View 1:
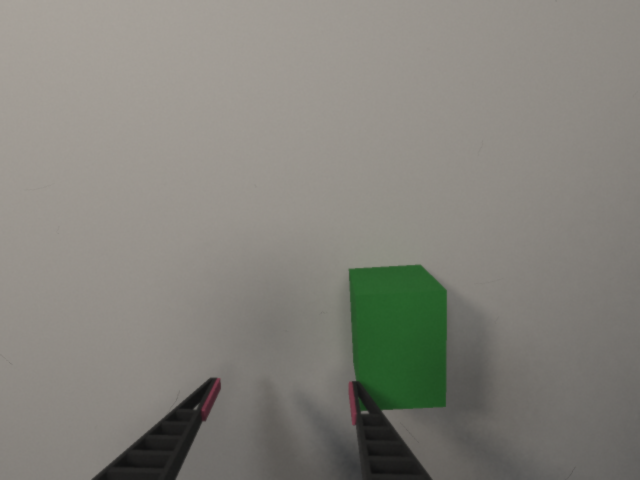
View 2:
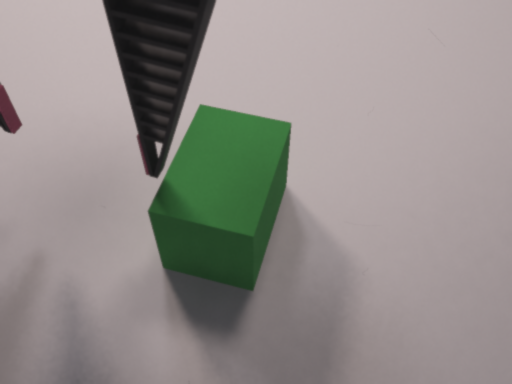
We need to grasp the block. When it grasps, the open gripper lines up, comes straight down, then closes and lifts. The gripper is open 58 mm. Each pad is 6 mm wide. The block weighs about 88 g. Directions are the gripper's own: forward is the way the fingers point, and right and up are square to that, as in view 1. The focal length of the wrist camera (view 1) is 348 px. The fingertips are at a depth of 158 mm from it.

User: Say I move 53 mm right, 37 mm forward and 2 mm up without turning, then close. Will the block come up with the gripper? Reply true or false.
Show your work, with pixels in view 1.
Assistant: Open fingertips: (334, 341) and (438, 344)
Their height above the table: 9 mm
Way in: clear.
The fingers overlap it by 33 mm from their tips.
Width at the pads: 40 mm
Once gripped, the pads press on it head-on.
Weight: about 88 g
Center of mass: (393, 331), 13 mm horizontally from the middle of where it's gripped
The pads can hold that.
Answer: true

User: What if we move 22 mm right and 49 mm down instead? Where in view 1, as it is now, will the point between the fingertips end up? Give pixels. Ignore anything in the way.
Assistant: (330, 476)

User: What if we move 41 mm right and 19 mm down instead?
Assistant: (371, 423)

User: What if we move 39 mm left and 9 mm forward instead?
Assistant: (206, 371)

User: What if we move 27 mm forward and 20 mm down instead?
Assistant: (289, 388)

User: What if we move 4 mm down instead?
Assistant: (284, 392)

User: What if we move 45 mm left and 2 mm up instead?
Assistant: (185, 378)
